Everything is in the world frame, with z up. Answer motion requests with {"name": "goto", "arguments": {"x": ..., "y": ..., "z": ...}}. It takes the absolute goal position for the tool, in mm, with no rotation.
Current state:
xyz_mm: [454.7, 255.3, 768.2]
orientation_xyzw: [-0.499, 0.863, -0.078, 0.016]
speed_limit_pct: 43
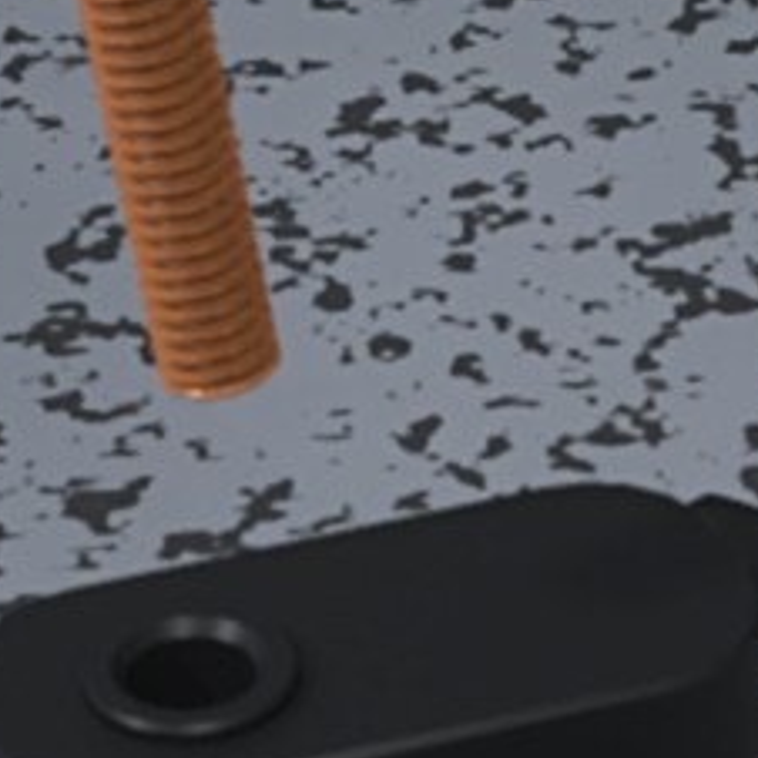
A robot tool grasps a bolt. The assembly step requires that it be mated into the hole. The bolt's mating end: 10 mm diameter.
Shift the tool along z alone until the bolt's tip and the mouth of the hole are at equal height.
{"name": "goto", "arguments": {"x": 454.7, "y": 255.3, "z": 739.9}}
